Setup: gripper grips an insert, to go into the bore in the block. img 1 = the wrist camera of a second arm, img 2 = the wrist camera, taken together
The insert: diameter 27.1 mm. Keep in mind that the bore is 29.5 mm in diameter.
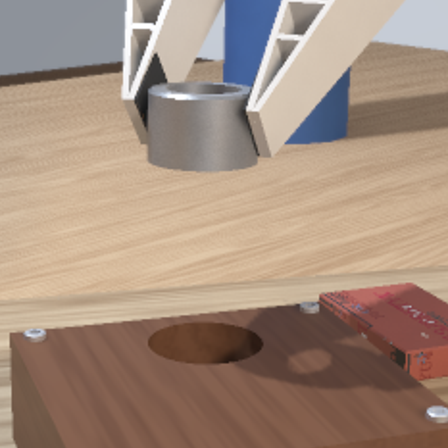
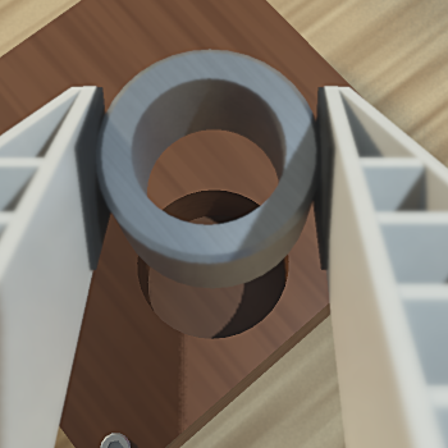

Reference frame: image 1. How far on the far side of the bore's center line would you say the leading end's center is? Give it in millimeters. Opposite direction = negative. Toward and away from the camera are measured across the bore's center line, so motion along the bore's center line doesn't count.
2

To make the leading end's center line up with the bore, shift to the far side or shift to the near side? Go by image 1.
Near side

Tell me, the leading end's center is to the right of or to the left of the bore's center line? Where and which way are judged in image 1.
Left

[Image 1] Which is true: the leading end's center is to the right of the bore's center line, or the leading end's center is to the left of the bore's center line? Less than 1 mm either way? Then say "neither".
Left

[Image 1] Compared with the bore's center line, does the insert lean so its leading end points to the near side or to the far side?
Near side

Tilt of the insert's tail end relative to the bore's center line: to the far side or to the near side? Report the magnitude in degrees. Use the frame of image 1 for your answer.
Far side, 2°
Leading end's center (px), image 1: (202, 160)
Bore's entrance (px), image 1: (205, 342)
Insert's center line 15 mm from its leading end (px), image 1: (203, 99)
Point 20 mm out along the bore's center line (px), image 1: (206, 267)
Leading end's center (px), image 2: (213, 191)
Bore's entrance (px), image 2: (213, 262)
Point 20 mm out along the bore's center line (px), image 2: (208, 235)
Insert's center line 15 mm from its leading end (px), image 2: (209, 156)
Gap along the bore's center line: 47 mm
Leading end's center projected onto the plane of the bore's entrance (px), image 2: (223, 266)
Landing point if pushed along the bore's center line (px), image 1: (199, 340)

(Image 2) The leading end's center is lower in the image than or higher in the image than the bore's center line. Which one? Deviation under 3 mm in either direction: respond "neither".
neither

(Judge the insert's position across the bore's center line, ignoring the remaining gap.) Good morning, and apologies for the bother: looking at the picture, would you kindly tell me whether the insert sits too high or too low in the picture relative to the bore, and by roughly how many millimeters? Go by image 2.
Too low, by 1 mm
